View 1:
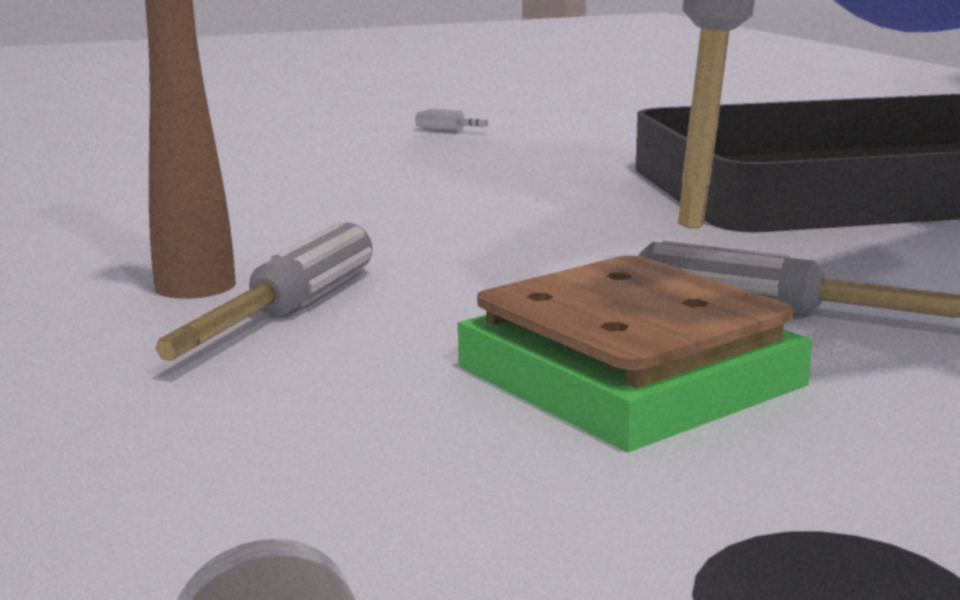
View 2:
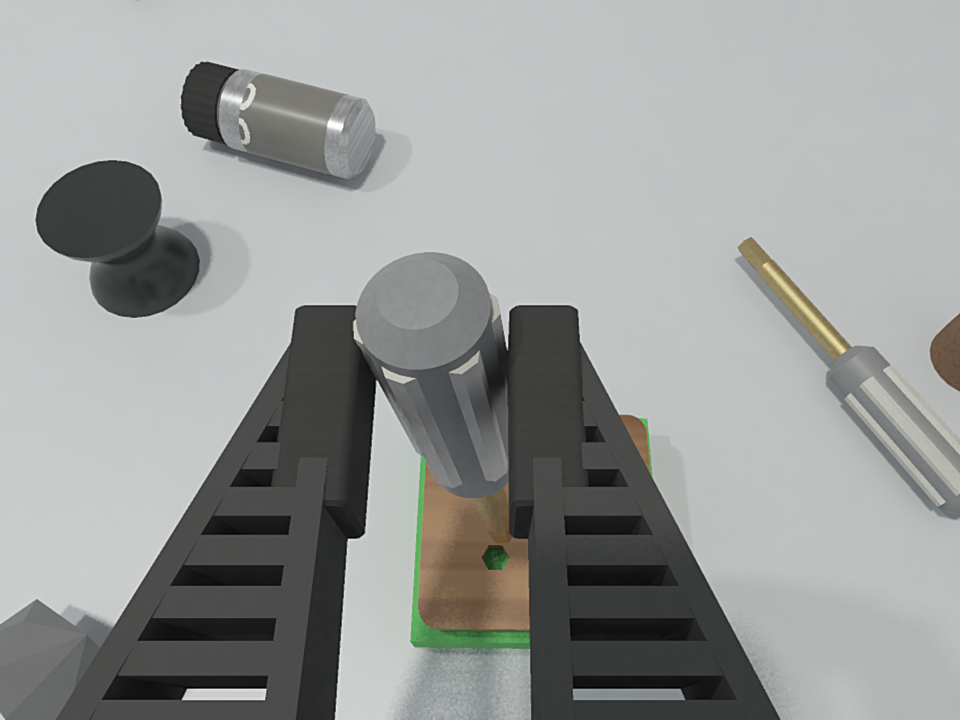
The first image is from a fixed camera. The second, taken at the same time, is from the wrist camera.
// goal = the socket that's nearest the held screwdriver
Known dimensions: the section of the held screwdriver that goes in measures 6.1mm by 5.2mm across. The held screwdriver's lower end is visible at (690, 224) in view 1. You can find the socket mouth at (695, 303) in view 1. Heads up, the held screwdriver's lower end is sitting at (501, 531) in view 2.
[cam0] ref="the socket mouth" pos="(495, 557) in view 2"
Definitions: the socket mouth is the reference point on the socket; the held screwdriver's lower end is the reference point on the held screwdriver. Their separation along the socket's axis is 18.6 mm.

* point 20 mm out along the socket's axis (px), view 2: (495, 536)
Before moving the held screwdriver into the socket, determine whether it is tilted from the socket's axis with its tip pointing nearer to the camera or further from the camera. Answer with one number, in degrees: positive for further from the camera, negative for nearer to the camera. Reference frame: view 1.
+4
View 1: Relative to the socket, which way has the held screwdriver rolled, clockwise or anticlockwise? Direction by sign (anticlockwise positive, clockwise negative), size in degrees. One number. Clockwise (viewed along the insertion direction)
+1
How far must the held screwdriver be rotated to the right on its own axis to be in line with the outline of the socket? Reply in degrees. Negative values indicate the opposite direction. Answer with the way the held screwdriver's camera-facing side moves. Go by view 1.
-1
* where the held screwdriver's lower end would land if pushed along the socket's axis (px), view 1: (687, 302)
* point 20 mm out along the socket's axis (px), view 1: (699, 219)
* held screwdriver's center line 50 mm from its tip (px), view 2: (472, 448)
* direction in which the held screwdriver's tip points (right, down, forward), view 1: [-0.05, 0.91, 0.41]
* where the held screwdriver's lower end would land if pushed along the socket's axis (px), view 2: (501, 551)
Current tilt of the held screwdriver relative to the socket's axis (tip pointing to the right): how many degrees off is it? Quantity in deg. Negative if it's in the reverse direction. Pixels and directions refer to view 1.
-4
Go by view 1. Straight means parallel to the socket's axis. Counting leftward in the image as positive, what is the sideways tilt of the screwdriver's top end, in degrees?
-4°
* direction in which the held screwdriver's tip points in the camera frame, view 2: [0.10, 0.45, 0.89]
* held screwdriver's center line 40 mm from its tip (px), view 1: (712, 47)
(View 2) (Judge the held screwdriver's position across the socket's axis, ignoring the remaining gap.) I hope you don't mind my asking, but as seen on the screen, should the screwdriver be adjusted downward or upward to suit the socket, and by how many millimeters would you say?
Downward, 1 mm
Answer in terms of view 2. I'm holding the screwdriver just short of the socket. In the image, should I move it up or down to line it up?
down
